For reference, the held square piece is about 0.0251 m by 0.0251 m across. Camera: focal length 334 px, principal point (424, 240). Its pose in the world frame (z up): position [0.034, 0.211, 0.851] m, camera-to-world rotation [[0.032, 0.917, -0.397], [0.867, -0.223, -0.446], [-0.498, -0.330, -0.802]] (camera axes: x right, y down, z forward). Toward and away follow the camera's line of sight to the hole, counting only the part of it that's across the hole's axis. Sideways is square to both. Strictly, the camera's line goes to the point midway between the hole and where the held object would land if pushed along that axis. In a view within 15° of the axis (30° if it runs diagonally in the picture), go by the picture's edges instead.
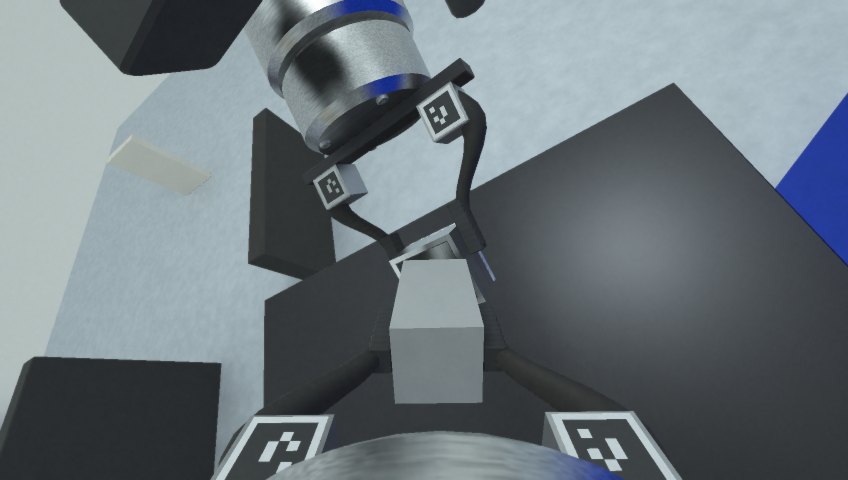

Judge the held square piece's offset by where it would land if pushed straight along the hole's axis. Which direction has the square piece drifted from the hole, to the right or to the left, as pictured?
It has drifted to the right.

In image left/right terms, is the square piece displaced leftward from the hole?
No

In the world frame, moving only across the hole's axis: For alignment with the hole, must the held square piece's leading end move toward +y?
no

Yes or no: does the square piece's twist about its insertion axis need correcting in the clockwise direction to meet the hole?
No

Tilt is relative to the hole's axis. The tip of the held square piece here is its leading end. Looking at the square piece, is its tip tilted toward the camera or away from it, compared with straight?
away

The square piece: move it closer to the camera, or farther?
Farther

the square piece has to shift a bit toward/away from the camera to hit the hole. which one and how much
away, 1.2 mm

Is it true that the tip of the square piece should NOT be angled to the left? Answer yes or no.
yes

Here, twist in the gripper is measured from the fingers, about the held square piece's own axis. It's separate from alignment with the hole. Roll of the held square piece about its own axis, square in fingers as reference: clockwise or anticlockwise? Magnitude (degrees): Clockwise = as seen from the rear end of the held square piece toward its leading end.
0°

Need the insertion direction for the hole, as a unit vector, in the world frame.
[-0.63, 0.00, -0.78]

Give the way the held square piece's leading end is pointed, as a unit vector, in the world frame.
[-0.67, -0.34, -0.67]

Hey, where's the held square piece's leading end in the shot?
(435, 287)

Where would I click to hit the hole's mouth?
(435, 280)

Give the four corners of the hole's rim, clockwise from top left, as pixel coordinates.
(396, 264), (446, 242), (476, 297), (425, 315)

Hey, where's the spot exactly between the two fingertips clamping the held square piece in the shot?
(436, 315)

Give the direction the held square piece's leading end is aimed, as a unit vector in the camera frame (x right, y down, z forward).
[0.02, -0.32, 0.95]

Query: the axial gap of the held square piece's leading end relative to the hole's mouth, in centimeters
0.62 cm

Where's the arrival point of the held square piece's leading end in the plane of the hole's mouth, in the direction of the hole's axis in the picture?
(440, 281)
